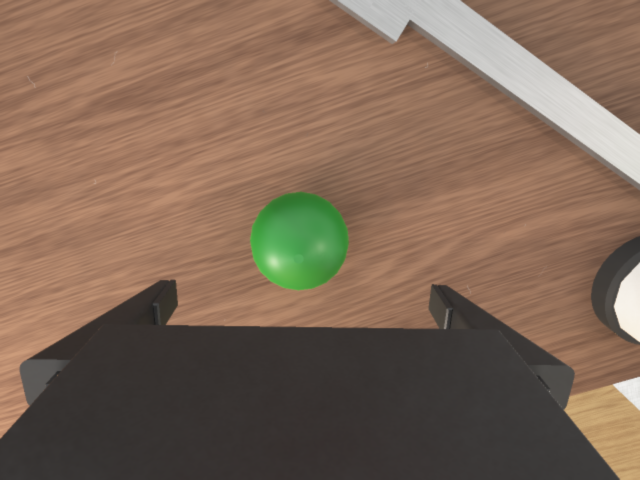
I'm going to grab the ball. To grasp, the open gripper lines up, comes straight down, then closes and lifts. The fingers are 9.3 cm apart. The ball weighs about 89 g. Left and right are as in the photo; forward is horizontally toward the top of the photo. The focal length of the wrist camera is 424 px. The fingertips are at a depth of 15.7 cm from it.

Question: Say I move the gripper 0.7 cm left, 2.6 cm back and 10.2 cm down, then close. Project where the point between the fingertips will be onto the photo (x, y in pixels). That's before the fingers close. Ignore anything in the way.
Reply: [294, 259]

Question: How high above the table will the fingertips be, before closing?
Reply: 5.9 cm

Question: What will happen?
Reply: It slips out of the fingers as they lift.

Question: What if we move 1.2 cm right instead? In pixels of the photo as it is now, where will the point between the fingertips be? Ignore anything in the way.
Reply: [338, 294]

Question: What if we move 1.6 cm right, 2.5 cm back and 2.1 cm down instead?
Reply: [341, 324]

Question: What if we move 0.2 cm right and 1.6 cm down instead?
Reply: [309, 276]

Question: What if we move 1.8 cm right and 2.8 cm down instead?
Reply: [346, 265]
